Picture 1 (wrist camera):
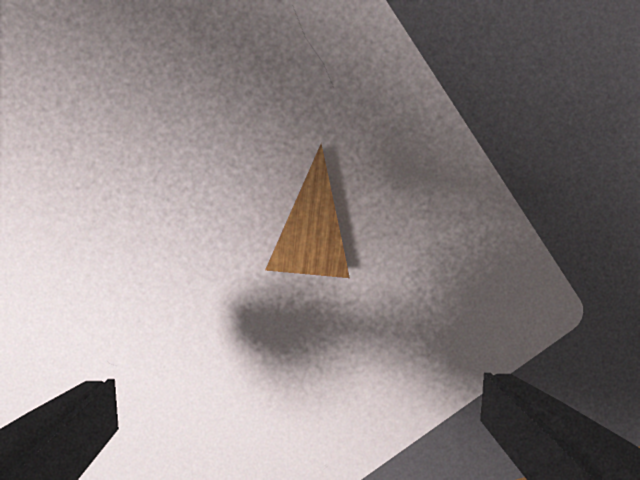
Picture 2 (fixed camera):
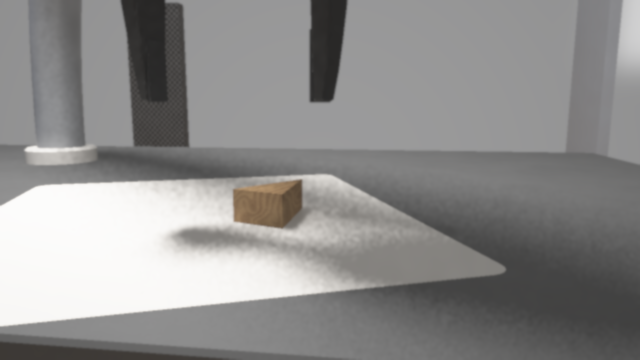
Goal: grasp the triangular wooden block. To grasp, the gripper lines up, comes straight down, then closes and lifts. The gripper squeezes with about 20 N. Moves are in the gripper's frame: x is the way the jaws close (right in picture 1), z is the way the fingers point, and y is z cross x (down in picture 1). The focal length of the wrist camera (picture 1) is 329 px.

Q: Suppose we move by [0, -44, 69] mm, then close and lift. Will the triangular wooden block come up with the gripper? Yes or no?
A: Yes

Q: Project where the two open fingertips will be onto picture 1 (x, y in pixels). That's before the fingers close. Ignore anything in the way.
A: [192, 231] and [414, 232]

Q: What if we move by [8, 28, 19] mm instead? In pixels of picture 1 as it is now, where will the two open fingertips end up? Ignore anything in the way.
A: [176, 441] and [471, 434]

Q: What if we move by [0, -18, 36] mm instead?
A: [166, 304] and [437, 302]
